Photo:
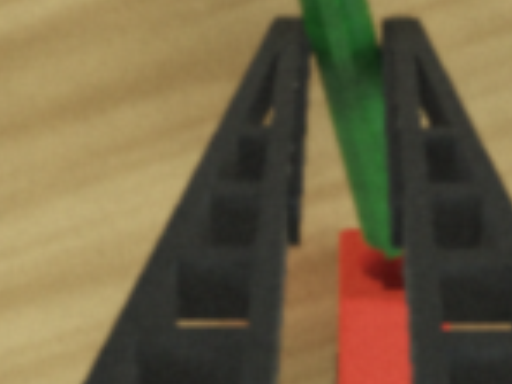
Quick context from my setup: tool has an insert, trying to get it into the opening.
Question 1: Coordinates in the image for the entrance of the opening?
(393,263)
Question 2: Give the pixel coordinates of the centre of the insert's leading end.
(393,233)
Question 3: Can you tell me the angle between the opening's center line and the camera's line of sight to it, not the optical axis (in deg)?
54.6°
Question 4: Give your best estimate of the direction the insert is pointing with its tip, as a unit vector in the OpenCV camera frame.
[0.24, 0.87, 0.43]
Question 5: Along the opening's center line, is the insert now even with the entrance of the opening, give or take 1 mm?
No
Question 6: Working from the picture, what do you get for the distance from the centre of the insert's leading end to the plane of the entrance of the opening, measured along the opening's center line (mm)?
6 mm
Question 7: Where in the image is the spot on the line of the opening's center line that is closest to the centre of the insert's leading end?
(394,219)
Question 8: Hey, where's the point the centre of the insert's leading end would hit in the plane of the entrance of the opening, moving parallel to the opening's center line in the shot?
(392,277)
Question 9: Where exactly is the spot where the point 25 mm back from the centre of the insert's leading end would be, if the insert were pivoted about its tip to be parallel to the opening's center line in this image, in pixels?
(398,33)
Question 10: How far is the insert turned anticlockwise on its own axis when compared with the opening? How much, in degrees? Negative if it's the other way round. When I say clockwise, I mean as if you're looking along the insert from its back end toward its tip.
0.0
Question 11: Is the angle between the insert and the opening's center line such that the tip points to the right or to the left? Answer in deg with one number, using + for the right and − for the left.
+13.1
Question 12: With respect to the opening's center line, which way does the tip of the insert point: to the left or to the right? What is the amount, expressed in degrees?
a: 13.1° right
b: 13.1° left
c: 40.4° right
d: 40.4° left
a
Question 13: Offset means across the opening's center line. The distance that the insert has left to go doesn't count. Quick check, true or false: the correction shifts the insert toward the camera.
False
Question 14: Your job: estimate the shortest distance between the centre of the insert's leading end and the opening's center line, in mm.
3 mm
